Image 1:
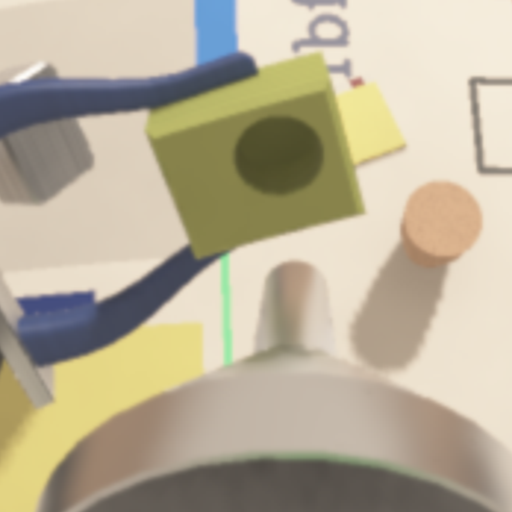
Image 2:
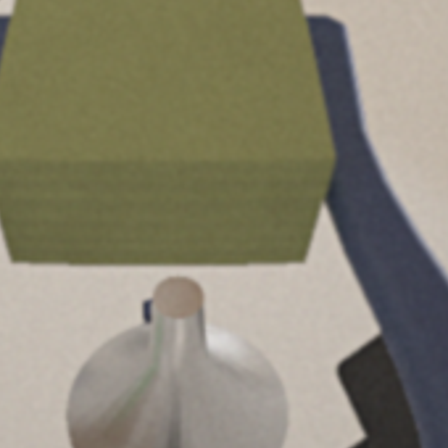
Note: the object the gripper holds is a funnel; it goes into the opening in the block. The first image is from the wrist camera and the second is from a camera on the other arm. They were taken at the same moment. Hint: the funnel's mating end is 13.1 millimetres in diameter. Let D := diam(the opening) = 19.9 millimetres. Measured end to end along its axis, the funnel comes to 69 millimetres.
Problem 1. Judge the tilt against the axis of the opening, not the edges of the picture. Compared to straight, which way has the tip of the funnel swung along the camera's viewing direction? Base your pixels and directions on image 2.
Away from the camera

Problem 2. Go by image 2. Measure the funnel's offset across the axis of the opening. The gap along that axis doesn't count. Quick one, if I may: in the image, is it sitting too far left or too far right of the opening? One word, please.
right

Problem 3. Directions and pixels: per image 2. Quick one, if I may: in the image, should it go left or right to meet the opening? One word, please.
left
